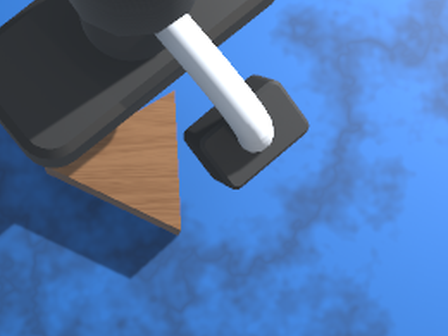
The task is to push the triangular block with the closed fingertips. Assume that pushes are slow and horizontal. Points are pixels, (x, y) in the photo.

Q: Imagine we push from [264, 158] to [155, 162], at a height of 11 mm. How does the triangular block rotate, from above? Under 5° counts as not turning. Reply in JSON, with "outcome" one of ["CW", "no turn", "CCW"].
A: {"outcome": "no turn"}
